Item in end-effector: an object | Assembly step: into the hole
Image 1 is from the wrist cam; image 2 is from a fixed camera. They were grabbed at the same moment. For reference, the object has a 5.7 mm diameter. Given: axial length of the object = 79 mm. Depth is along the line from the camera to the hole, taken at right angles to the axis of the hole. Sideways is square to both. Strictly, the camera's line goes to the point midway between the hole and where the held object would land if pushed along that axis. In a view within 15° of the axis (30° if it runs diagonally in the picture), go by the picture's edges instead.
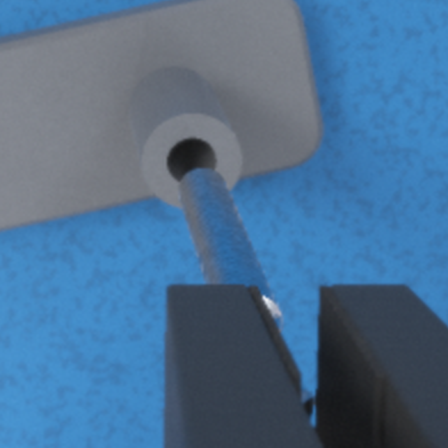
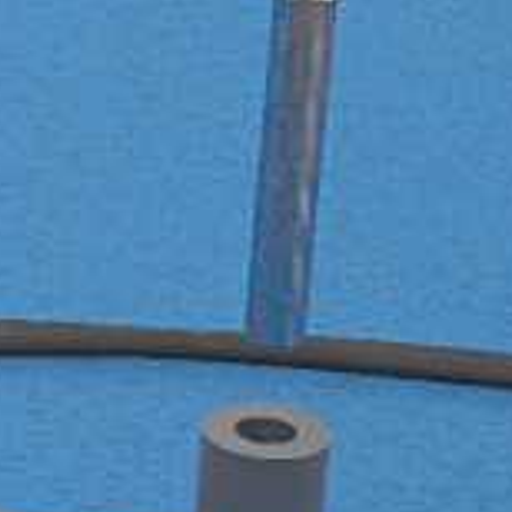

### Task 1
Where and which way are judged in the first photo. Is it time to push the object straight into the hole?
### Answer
Yes. It's lined up and straight, so push it straight in.
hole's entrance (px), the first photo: (191, 161)
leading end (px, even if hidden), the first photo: (202, 189)
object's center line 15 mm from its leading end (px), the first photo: (220, 239)
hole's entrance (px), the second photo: (265, 430)
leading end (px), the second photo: (274, 338)
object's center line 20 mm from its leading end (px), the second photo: (291, 142)
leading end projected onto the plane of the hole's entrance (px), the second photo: (265, 430)
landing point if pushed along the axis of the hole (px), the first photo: (191, 162)
